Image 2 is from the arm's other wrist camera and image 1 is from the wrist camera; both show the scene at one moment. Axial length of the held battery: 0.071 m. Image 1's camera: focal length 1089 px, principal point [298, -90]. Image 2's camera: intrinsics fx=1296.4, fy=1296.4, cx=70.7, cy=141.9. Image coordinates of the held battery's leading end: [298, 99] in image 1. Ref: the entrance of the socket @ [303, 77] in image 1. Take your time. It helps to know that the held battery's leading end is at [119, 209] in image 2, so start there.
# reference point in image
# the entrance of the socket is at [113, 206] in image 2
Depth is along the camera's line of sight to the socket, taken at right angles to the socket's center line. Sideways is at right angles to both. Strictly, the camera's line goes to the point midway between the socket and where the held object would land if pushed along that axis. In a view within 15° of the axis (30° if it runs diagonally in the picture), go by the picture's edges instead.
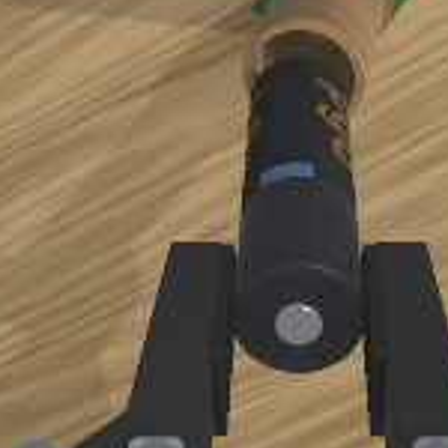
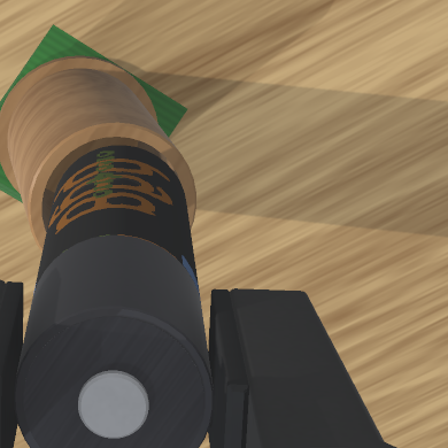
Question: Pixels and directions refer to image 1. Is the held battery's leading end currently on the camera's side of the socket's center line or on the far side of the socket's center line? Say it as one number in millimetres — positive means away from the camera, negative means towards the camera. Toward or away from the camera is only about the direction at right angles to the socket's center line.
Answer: +2

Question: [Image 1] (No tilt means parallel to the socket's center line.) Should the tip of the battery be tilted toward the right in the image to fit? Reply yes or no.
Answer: yes

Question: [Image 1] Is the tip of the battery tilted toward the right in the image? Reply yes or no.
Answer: no

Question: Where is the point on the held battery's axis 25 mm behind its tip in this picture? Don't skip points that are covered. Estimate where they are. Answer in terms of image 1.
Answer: [298, 162]

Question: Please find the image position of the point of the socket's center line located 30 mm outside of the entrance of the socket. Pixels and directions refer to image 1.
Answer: [278, 147]

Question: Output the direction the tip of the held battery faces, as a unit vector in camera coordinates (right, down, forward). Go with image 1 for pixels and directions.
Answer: [0.00, -0.33, 0.94]

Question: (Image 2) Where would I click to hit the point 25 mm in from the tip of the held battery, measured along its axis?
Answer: [118, 261]

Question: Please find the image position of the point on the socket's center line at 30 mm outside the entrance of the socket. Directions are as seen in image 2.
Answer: [146, 270]

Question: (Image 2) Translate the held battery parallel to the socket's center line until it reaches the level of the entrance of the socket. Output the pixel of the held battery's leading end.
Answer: [112, 196]

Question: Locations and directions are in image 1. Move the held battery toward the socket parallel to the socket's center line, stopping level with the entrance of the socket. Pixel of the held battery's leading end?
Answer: [303, 84]
